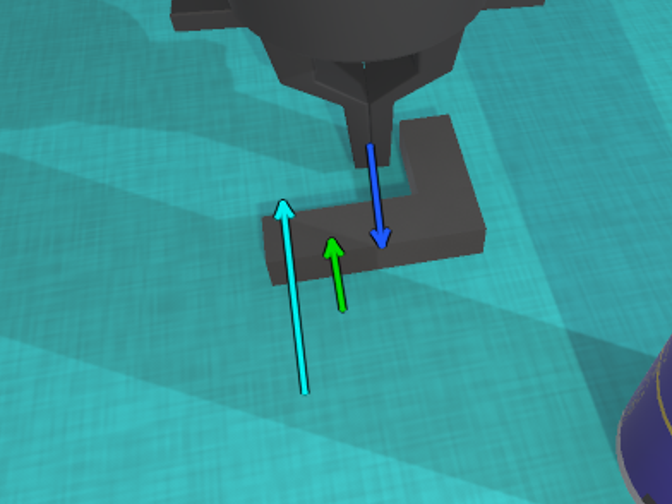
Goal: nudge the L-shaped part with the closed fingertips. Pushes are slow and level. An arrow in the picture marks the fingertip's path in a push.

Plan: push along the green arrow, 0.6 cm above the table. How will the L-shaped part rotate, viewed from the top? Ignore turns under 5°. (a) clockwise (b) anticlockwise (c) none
a

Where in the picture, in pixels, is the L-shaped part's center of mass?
(395, 210)

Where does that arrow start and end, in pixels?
From (342, 309) to (331, 241)
